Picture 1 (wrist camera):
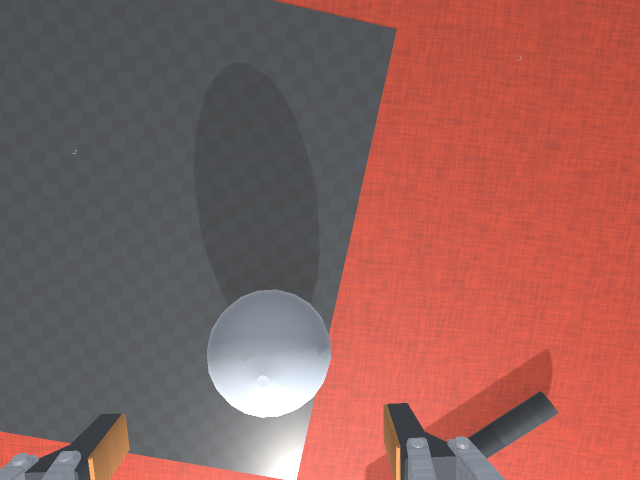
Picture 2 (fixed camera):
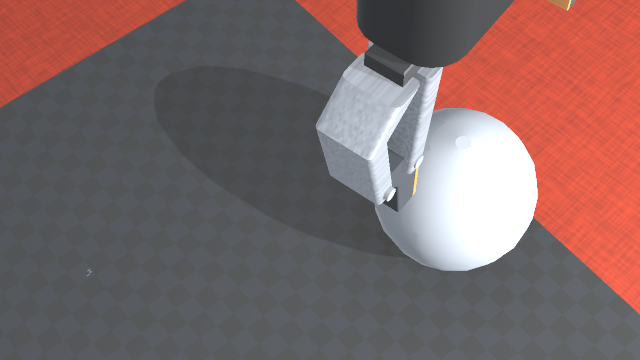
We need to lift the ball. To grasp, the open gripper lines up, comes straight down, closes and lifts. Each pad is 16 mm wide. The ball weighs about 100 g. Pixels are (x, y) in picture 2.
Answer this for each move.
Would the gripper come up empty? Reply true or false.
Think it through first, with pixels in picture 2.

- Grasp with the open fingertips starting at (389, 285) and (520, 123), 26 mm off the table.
Way in: clear.
The fingers overlap it by 43 mm from their tips.
Width at the pads: 68 mm
Once gripped, the pads press on it head-on.
Weight: about 100 g
Center of mass: (454, 189), 2 mm horizontally from the middle of where it's gripped
The pads can hold that.
Answer: false
